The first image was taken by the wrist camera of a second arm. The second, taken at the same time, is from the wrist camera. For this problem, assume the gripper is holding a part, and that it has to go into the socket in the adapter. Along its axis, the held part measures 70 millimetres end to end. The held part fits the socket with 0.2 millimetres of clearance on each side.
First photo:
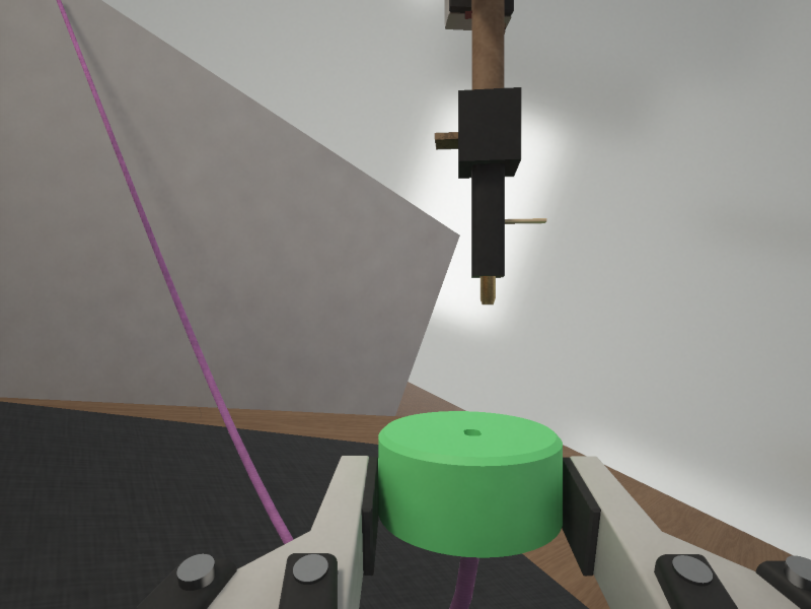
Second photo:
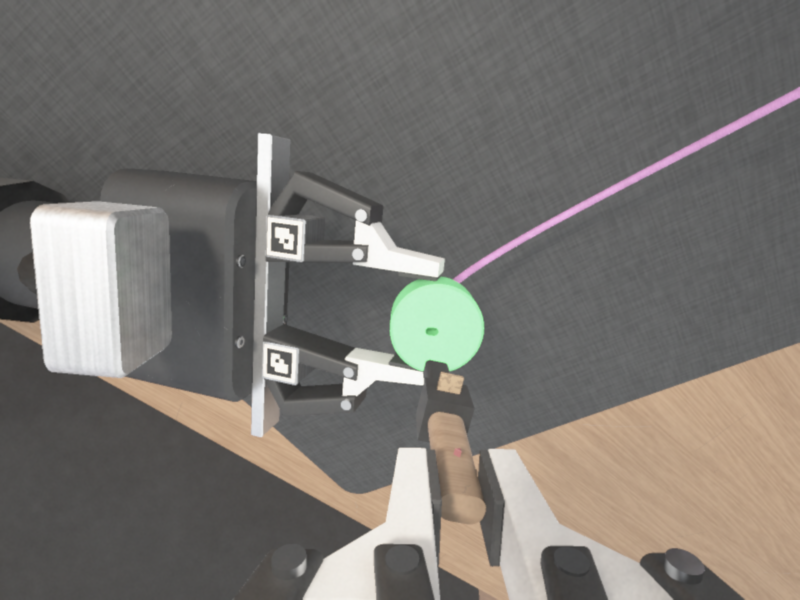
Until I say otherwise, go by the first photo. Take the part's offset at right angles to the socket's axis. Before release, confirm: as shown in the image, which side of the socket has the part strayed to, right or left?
Right
